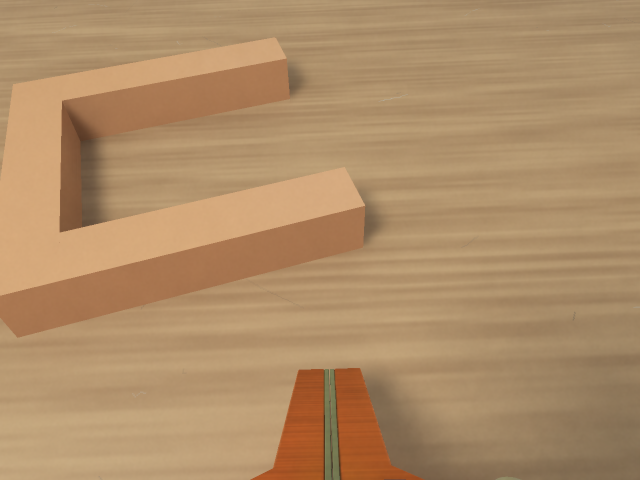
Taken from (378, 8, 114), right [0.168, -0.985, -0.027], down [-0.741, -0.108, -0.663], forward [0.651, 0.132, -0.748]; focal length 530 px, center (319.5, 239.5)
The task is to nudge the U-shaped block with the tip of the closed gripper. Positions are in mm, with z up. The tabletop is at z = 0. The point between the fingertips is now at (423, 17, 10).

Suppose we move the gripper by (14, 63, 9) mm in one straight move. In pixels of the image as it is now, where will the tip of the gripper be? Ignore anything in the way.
(61, 294)

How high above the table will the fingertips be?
19 mm

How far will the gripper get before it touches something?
All the way
